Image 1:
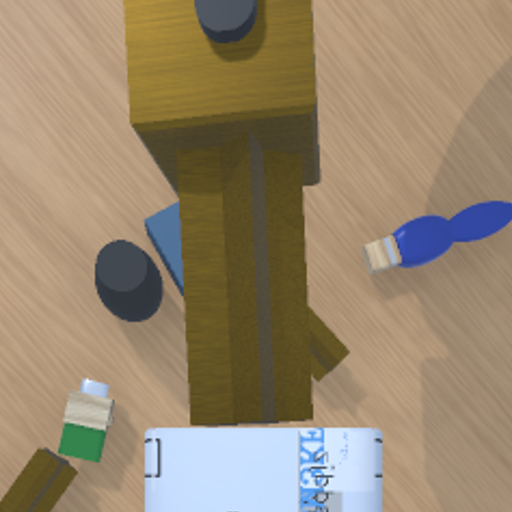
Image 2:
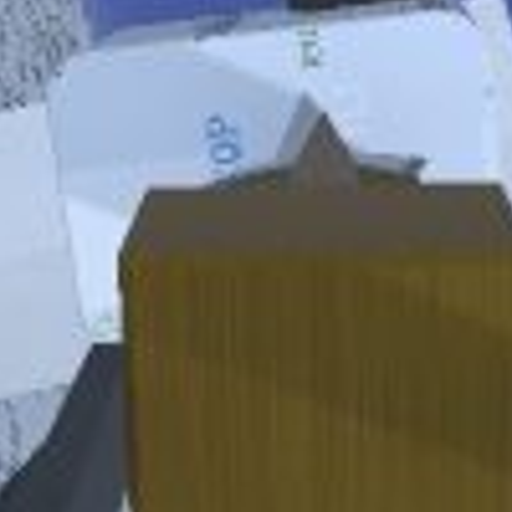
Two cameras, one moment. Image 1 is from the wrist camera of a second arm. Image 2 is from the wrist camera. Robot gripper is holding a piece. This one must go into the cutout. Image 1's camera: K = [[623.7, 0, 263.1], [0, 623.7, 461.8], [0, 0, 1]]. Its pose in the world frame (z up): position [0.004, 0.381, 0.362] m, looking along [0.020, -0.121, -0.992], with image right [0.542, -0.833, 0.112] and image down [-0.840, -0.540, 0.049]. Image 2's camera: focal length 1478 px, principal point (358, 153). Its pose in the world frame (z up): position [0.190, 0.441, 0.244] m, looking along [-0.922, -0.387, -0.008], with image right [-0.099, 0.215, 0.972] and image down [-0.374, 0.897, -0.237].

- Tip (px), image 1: (249, 423)
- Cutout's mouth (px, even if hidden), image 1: (246, 435)
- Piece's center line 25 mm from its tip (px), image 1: (243, 298)
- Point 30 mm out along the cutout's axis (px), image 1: (246, 287)
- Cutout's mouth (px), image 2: (320, 207)
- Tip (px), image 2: (325, 206)
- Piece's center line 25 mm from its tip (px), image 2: (326, 263)
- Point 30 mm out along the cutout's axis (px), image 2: (305, 267)
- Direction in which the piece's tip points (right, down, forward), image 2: [-0.03, -0.22, 0.97]
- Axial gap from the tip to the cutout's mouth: 2 mm
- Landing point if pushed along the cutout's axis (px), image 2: (326, 202)
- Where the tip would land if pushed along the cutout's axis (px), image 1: (249, 435)

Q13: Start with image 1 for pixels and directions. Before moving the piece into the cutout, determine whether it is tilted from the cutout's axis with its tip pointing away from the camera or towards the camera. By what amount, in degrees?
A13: 3° away

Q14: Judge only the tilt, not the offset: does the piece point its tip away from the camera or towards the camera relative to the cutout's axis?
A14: Away

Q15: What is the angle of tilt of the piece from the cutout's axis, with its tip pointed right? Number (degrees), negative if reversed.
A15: +3

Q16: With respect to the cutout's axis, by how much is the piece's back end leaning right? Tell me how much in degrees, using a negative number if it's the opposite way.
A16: -3

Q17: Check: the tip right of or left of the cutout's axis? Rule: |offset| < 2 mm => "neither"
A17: neither

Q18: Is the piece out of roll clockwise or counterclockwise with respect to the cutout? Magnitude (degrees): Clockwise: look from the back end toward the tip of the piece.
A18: 7° clockwise

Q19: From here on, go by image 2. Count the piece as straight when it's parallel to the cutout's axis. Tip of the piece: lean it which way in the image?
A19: Right

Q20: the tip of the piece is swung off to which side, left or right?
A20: left
